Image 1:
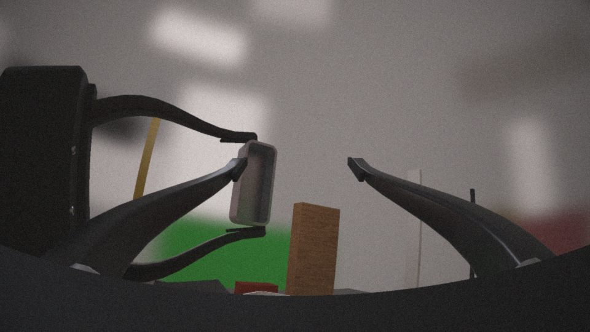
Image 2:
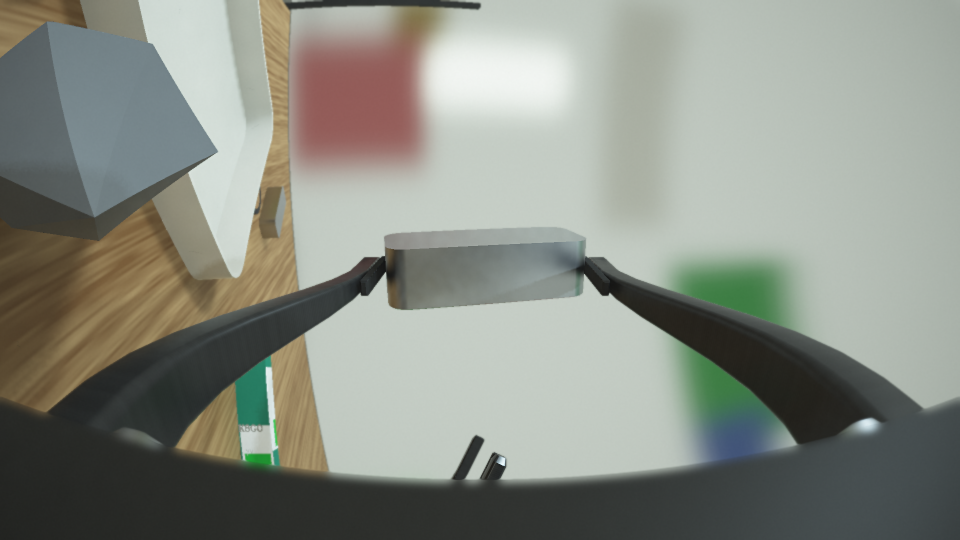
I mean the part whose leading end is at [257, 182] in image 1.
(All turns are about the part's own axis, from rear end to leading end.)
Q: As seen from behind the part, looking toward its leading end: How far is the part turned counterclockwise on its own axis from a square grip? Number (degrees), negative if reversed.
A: 13
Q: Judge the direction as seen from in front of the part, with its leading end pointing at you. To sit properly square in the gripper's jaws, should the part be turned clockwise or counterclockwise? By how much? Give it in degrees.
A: Counterclockwise, 13°
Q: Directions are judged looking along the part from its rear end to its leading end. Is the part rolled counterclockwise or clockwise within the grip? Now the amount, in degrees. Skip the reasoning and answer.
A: Counterclockwise, 13°
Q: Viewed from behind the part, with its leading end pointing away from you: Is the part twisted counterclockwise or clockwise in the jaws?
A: Counterclockwise
